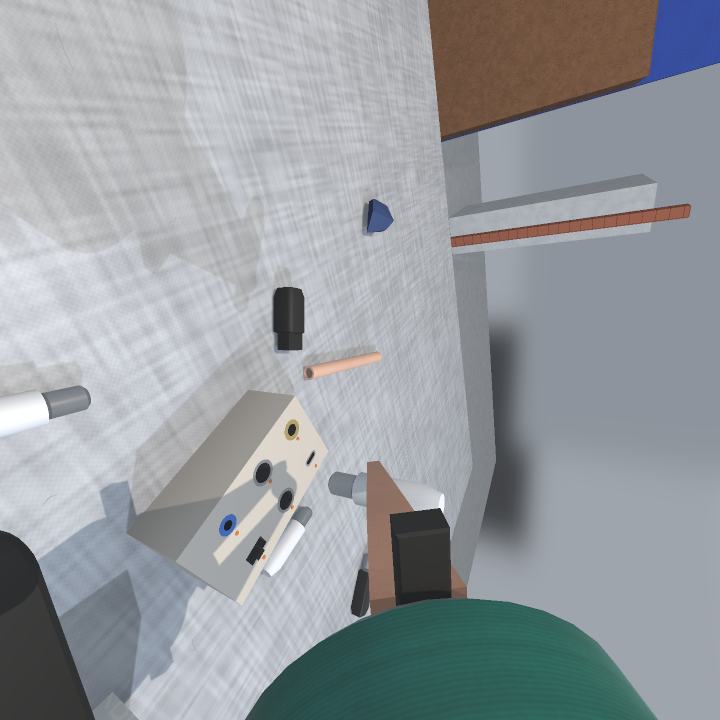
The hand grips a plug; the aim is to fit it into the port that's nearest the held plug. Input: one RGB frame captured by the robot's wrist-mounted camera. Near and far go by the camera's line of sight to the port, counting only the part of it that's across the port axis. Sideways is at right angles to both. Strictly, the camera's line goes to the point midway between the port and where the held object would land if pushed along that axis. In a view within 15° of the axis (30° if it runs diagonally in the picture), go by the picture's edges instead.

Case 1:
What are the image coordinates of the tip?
x=332, y=482

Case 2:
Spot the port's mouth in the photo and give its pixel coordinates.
x=263, y=472

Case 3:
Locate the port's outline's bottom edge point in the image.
x=259, y=483

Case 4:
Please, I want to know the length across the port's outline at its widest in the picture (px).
21 px

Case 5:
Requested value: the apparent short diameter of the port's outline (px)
13 px

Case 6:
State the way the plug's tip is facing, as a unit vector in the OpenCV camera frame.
[-0.87, -0.01, 0.49]

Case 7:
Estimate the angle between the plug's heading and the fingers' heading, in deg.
57°

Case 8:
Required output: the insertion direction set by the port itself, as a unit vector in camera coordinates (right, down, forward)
[-0.86, -0.04, 0.51]

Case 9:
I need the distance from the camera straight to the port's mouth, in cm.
18.9 cm

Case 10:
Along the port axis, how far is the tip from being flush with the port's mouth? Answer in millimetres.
41.3 mm

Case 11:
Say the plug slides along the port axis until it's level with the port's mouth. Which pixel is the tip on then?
x=265, y=464

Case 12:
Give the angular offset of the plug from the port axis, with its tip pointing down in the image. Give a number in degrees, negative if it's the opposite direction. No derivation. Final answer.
2

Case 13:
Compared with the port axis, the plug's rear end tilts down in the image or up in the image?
Up

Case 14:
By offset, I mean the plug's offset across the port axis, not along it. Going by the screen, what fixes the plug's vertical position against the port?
Bring it lower

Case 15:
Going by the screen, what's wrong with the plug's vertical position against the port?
It's high
